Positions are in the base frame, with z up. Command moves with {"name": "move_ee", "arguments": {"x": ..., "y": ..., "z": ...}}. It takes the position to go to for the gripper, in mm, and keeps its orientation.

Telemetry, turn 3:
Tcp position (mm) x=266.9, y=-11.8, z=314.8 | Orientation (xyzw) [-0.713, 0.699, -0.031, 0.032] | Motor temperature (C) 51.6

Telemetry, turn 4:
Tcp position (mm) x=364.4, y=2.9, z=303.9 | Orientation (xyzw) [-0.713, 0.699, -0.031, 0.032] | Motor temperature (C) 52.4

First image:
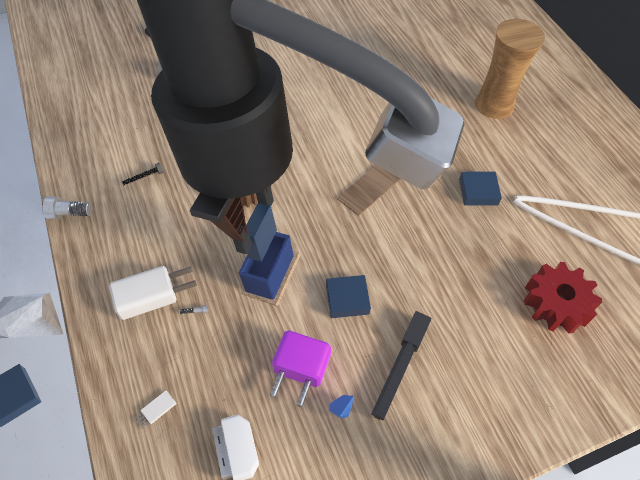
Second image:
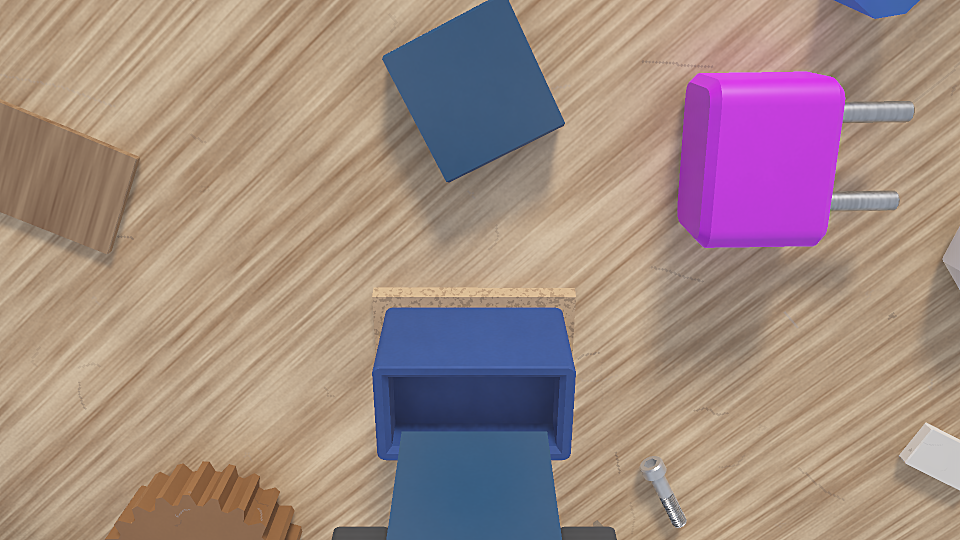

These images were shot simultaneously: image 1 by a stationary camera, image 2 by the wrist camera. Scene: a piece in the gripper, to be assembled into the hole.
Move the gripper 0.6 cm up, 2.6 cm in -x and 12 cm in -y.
{"name": "move_ee", "arguments": {"x": 338.4, "y": -117.1, "z": 309.9}}
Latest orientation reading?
[-0.713, 0.699, -0.031, 0.032]
